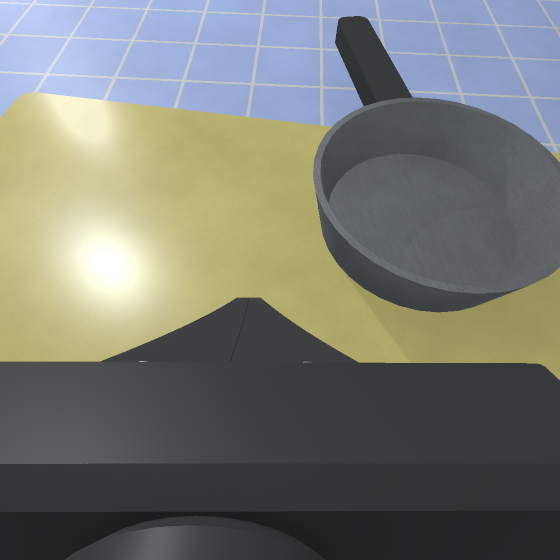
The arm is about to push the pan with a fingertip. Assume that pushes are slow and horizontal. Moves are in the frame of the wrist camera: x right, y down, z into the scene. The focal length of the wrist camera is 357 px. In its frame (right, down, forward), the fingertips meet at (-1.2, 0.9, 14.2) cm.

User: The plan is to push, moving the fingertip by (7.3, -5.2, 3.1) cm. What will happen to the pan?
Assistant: It slides along with almost no turn.

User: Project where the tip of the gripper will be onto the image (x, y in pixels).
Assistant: (404, 190)

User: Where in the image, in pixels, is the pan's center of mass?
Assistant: (419, 196)

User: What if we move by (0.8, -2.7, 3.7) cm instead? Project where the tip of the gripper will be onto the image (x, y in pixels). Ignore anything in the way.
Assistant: (271, 243)

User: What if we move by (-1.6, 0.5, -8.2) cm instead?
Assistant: (110, 359)
